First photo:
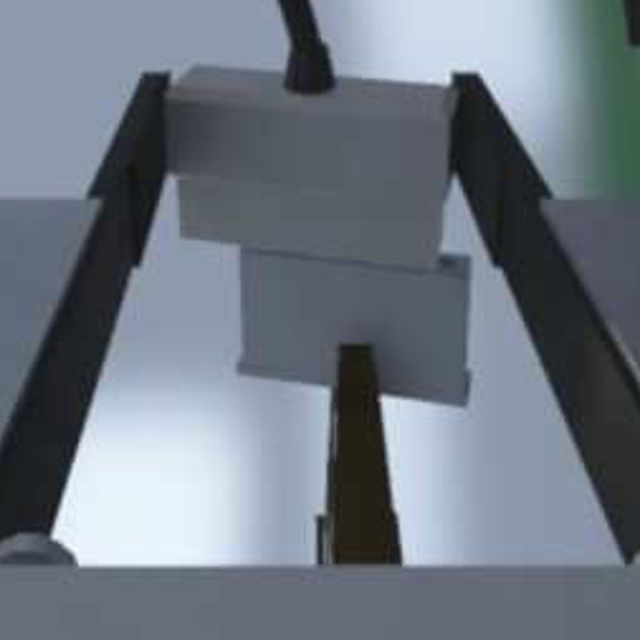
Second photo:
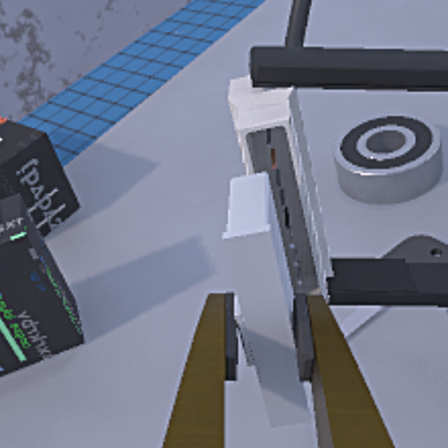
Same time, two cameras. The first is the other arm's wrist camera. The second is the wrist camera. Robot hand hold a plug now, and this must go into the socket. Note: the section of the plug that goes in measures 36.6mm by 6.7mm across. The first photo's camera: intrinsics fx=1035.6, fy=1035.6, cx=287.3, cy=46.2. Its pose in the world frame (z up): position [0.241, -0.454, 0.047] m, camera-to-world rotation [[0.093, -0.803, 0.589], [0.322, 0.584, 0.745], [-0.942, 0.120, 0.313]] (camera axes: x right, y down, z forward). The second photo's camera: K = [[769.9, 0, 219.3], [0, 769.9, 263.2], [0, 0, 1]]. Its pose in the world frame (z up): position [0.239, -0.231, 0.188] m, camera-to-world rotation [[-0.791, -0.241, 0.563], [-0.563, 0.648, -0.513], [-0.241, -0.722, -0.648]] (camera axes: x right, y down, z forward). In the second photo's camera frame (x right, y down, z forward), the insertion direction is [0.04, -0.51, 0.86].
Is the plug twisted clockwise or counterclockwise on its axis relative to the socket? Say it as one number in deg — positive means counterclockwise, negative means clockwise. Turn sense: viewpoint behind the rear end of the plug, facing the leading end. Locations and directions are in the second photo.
-1
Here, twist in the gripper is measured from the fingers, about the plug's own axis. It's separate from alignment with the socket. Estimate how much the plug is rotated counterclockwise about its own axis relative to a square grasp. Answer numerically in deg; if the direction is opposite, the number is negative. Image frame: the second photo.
14
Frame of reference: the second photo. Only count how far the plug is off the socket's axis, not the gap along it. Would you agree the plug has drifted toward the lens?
No
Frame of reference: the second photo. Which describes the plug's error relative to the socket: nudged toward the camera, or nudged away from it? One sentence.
It's nudged away from the camera.
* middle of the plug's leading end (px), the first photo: (354, 252)
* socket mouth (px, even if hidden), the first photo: (310, 240)
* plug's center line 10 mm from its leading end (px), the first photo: (353, 306)
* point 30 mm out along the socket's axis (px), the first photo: (312, 402)
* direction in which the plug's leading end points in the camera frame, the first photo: [-0.01, -0.95, -0.32]
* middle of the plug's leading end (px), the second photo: (268, 262)
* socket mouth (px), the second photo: (285, 221)
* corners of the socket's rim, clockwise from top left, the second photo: (244, 133), (284, 124), (322, 299), (286, 305)
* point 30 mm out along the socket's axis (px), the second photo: (291, 312)
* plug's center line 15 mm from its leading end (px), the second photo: (269, 307)
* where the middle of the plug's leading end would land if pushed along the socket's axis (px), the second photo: (268, 252)
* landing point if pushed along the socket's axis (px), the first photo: (354, 230)
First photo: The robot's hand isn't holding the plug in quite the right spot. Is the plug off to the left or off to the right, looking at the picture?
It's off to the right.
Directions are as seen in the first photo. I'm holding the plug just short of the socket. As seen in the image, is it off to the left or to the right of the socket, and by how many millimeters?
To the right, 6.8 mm
